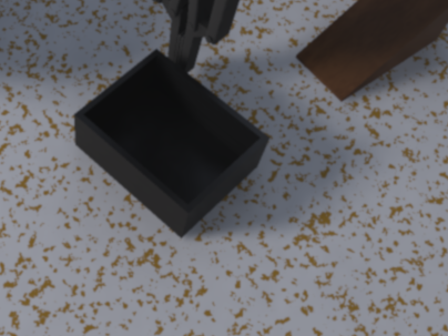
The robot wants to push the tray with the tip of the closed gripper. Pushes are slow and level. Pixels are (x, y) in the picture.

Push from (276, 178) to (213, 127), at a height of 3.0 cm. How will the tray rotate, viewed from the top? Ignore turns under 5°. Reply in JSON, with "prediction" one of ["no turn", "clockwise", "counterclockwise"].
{"prediction": "counterclockwise"}
